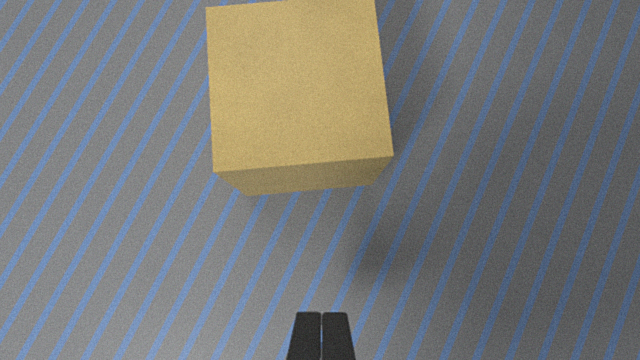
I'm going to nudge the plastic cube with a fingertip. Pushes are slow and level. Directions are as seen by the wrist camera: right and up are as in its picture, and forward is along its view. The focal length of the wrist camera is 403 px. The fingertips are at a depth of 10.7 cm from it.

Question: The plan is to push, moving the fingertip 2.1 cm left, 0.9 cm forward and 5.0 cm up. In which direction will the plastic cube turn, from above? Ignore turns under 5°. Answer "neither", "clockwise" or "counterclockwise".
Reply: clockwise

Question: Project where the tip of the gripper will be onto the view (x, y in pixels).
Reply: (247, 151)

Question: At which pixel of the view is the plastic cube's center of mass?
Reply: (301, 109)

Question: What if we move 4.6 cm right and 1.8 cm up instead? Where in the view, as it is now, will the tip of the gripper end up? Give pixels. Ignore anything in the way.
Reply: (495, 269)

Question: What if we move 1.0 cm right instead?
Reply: (359, 337)

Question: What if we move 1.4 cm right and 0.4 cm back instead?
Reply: (378, 343)

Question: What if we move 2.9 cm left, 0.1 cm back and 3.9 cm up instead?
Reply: (211, 189)

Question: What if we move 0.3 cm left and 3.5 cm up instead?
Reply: (311, 206)
